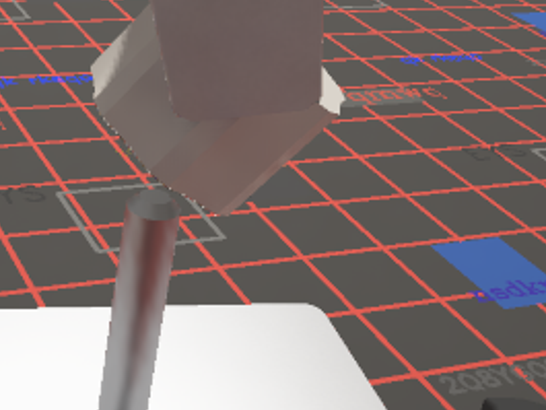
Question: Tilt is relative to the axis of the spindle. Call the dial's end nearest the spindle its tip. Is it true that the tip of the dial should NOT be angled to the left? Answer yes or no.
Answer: yes
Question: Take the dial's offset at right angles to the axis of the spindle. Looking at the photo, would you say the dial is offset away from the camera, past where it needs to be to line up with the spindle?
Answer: Yes
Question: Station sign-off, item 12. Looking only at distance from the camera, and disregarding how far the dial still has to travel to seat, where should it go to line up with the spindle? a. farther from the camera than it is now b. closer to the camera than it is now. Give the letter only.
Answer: b
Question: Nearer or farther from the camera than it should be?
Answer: farther
